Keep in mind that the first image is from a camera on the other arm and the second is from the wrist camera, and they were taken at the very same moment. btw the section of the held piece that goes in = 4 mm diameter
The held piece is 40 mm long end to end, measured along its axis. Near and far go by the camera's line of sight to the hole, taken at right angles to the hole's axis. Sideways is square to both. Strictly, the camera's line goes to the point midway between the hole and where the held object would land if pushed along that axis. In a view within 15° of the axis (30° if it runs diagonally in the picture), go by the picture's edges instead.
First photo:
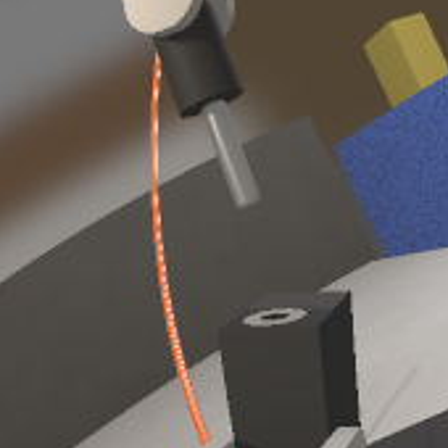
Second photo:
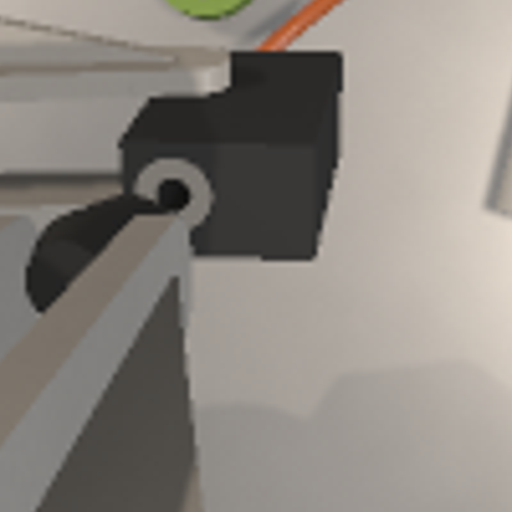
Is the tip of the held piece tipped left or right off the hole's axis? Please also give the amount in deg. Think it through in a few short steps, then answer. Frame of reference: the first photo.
Tip at (249, 205)
30 mm back along its center line: (188, 38)
If it were straight, that would be at (242, 20)
The difference has a component of 55.4 px left
At about 6.42 px/mm, that's 55.4 / 6.42 = 8.6 mm
Its back end leans asin(8.6 / 30) = 17° that way, so its tip points right
=> Right, 17°
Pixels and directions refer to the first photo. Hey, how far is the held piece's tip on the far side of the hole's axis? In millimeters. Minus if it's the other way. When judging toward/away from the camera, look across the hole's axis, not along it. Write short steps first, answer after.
The first photo: tip at (249, 205), hole at (274, 316)
The second photo: tip at (169, 225), hole at (173, 195)
Let g be the gap along the axis, d the offset away from the first photo's camera, and s the offset to the right in the first photo
s ≈ -2.4 mm
In the first photo it looks 18.2 mm out along the axis: 0.97 g + 0.22 d = 18.2
In the second photo it looks 3.3 mm out along the axis: 0.44 g - 0.66 d + 0.61 s = 3.3
Solving: g = 17.7 mm, d = 4.6 mm
=> 4.6
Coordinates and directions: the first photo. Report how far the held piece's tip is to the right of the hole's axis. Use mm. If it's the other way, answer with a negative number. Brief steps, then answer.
Tip at (249, 205), hole at (274, 316)
Gap along the axis ≈ 17.6 mm
Pushed straight in, it lands at (259, 312)
Its miss has a component of 14.9 px left
Scale that way ≈ 6.19 px/mm
Offset = 14.9 / 6.19 = 2.4 mm
=> -2.4
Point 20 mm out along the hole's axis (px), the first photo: (264, 189)
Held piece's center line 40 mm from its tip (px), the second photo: (64, 282)
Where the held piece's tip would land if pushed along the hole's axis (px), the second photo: (197, 168)
